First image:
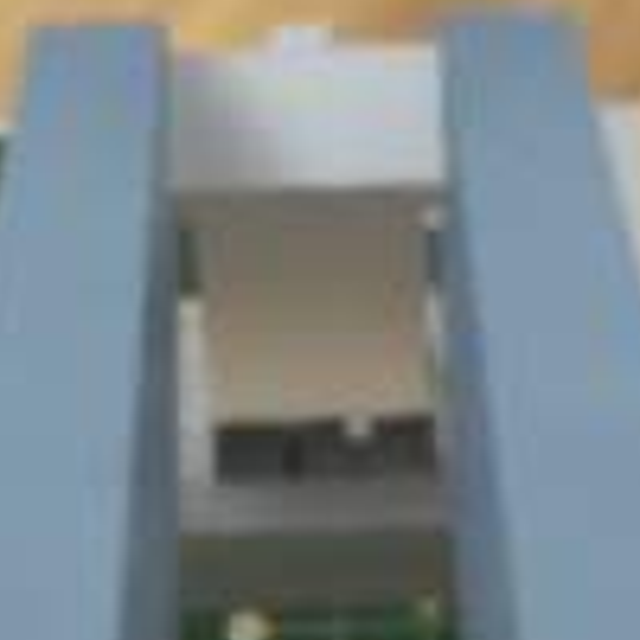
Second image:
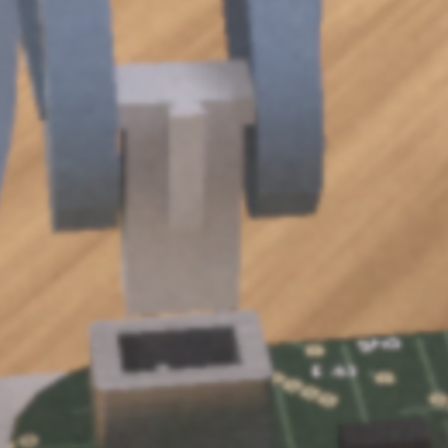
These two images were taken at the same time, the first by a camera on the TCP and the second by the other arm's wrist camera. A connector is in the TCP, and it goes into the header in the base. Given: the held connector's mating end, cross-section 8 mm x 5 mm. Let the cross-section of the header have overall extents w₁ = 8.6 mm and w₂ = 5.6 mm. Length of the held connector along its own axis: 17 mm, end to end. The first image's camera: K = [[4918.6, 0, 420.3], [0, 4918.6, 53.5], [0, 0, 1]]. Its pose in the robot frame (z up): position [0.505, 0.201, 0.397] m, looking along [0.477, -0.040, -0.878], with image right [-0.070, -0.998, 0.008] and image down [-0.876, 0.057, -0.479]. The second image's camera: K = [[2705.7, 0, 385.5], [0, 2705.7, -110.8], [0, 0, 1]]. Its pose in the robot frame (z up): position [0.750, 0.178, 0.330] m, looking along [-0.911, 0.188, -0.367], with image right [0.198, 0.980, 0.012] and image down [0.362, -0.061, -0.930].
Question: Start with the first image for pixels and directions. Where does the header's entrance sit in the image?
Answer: x=324, y=411
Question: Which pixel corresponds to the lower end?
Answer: x=320, y=361
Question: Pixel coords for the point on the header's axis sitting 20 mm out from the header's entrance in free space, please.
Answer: x=319, y=169
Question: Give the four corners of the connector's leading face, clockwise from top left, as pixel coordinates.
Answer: x=211, y=306, x=426, y=298, x=431, y=416, x=213, y=425
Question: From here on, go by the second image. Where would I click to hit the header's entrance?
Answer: x=178, y=349
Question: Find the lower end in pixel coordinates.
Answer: x=179, y=295
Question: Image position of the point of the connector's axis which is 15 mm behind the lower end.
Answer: x=181, y=111
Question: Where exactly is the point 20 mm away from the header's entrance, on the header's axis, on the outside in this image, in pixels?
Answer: x=174, y=97
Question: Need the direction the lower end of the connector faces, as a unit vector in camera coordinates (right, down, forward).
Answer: [-0.04, 0.91, 0.42]
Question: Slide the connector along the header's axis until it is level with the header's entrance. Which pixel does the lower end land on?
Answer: x=180, y=349
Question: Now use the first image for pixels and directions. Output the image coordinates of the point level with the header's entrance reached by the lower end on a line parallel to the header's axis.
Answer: x=321, y=410
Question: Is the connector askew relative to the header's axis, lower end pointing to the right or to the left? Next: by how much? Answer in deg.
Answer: Right, 1°
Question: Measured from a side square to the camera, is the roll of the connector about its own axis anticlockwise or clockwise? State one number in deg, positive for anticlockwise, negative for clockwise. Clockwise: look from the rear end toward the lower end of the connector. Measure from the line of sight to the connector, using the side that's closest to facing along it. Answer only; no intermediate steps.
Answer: -2
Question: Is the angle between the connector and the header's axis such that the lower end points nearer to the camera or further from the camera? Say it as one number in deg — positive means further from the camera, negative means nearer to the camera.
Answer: -4
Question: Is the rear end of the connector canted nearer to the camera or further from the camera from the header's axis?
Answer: Further
